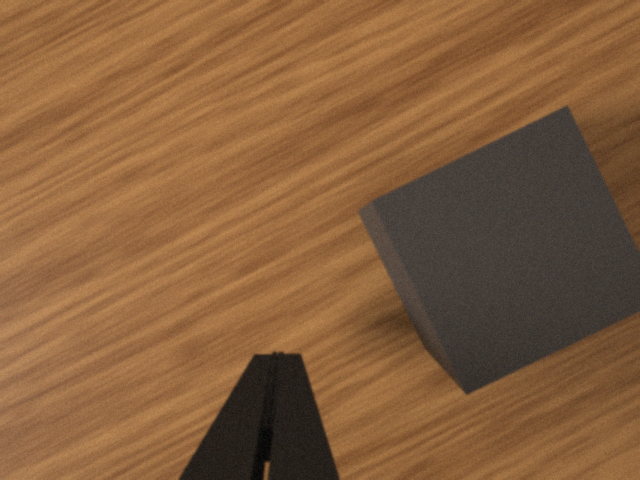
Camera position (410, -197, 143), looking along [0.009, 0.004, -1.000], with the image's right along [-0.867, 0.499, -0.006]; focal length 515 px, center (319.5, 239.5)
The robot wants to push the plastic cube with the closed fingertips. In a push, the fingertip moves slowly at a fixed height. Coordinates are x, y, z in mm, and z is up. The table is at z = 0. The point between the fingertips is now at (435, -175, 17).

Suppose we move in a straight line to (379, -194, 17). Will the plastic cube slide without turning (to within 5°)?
No.

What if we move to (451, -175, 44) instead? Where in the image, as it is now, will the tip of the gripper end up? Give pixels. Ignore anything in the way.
(196, 442)

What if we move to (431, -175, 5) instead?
(298, 346)

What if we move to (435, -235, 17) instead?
(155, 152)

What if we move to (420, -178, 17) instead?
(328, 324)
